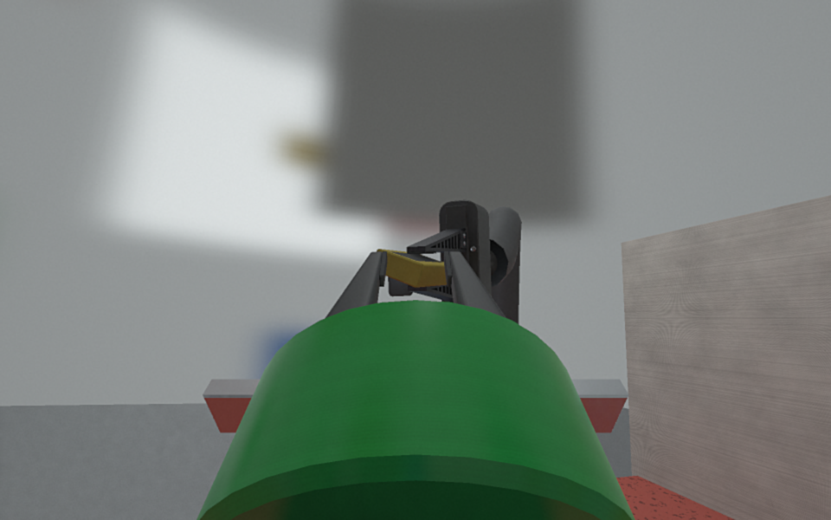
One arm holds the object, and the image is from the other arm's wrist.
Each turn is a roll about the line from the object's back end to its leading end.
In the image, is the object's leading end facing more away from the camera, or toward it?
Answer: toward

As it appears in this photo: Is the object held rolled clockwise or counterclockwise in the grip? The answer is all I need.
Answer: clockwise

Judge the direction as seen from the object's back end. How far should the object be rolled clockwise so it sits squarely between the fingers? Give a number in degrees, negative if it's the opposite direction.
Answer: 18.9
